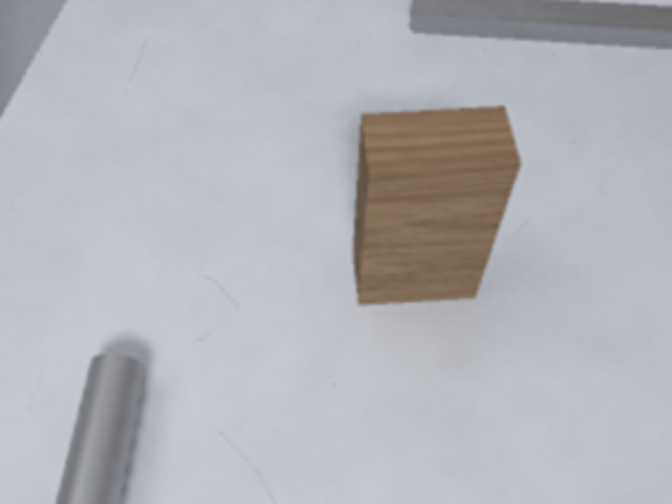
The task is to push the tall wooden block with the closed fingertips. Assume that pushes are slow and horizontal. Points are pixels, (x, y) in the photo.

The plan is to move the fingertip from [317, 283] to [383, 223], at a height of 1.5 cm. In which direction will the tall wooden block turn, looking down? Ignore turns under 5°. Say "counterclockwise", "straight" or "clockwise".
clockwise
